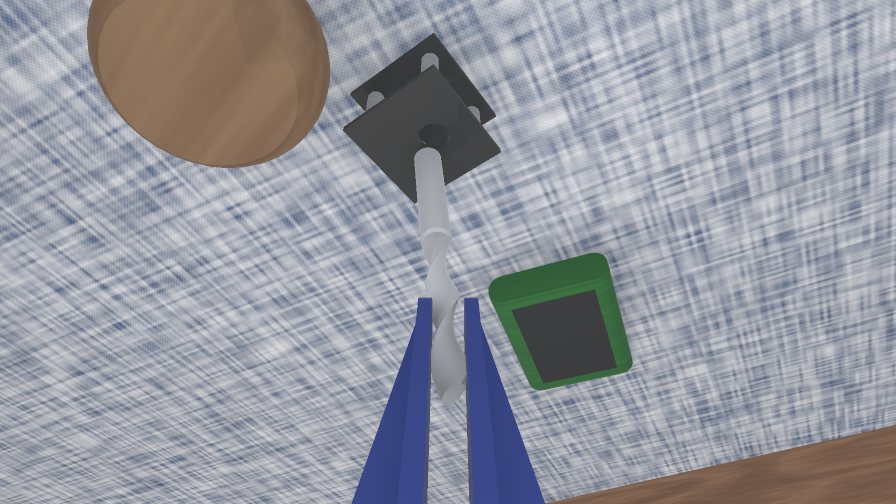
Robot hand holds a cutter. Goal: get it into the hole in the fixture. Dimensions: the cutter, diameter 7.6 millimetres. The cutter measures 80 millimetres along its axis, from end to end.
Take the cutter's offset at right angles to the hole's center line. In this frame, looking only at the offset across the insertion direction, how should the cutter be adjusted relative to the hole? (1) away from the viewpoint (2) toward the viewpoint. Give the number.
2

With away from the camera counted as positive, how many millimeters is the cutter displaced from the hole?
6 mm

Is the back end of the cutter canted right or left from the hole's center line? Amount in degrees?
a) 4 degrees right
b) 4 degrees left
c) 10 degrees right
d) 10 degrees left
a

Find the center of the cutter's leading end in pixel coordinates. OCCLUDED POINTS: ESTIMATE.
(427, 157)

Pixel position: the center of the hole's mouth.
(433, 136)

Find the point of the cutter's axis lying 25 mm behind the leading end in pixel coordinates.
(433, 212)

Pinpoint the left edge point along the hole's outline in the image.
(418, 136)

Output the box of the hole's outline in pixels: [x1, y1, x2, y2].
[418, 123, 449, 149]

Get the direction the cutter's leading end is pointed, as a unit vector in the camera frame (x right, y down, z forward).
[-0.09, -0.68, 0.73]

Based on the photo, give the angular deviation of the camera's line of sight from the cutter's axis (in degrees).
34

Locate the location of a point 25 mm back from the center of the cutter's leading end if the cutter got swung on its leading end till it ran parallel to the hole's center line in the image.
(426, 212)

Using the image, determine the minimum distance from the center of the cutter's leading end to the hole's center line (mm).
6
